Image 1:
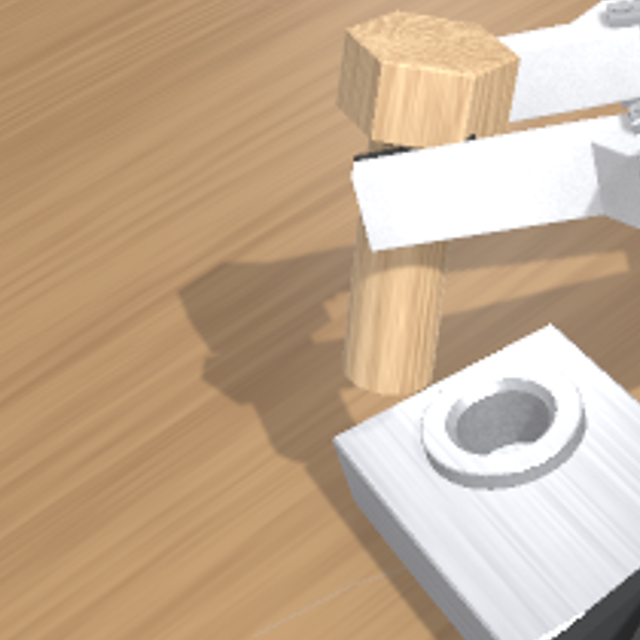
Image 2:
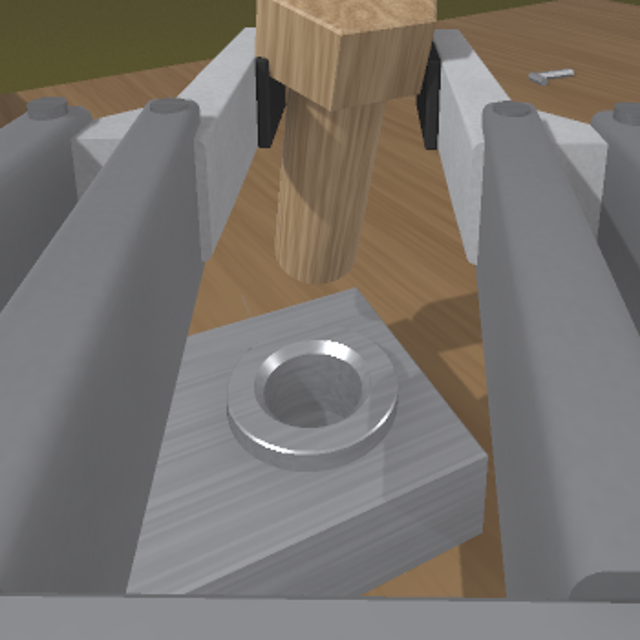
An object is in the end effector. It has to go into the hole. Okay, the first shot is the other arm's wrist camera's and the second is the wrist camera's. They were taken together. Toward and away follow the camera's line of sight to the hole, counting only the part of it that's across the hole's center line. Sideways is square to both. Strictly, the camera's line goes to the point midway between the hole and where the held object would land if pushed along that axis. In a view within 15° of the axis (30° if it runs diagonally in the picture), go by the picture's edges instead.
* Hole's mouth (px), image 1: [500, 415]
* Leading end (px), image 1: [387, 369]
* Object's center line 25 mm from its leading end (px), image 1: [400, 265]
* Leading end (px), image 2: [315, 248]
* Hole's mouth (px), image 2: [313, 380]
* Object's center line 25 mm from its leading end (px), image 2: [326, 175]
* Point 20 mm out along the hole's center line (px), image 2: [311, 300]
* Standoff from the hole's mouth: 18.8 mm
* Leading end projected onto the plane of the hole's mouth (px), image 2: [316, 316]
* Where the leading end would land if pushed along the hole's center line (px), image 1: [408, 435]

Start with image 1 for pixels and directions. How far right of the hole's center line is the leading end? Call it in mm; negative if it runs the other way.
-20.9

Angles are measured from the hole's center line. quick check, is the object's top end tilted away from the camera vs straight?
yes

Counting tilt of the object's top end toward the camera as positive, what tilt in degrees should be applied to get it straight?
5°

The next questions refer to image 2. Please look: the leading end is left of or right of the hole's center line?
Right
